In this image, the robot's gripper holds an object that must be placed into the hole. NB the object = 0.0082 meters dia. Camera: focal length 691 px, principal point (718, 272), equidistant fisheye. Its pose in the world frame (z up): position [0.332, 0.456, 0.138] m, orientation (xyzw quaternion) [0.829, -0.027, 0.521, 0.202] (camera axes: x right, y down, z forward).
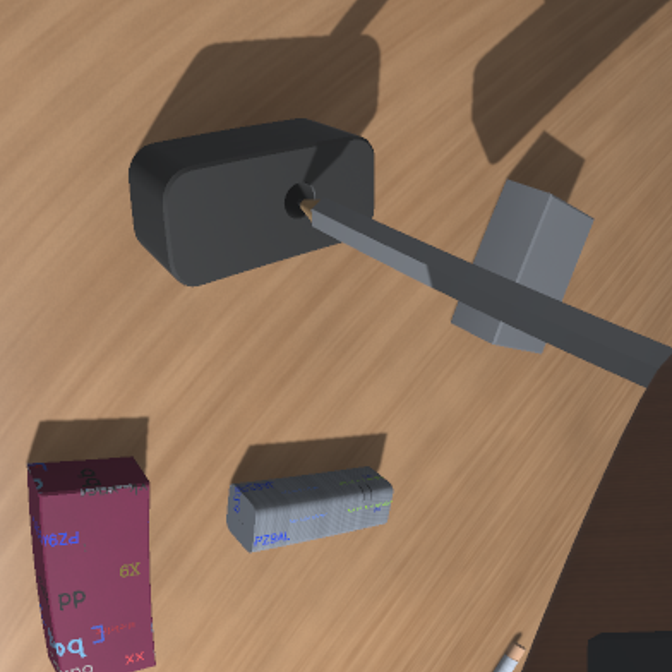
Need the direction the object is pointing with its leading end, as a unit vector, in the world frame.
[0.00, 0.00, -1.00]
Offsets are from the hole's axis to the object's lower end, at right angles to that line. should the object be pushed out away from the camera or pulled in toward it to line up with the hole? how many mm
pushed out away from the camera, 1.1 mm
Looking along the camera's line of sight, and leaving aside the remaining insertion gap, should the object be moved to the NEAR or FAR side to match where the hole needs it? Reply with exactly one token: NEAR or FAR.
FAR
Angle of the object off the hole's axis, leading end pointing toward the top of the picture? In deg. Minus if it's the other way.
0
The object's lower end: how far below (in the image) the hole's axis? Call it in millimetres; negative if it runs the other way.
0.5
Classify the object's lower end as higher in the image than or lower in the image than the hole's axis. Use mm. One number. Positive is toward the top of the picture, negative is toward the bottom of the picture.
-0.5
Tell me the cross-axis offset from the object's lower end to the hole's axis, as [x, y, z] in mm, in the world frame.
[1.2, -0.2, 0.0]
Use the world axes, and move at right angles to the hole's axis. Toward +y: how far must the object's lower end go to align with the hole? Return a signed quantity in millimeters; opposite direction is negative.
-0.2
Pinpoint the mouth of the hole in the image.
(300, 200)
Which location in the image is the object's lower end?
(298, 201)
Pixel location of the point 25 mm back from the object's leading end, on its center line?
(353, 228)
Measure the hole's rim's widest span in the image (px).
36 px
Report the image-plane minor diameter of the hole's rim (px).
28 px
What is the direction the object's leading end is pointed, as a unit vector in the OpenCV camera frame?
[-0.88, -0.30, 0.38]
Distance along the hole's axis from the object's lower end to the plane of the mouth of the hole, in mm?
1.3 mm
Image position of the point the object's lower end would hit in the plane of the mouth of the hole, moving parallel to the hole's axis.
(296, 200)
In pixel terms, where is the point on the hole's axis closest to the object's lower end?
(302, 201)
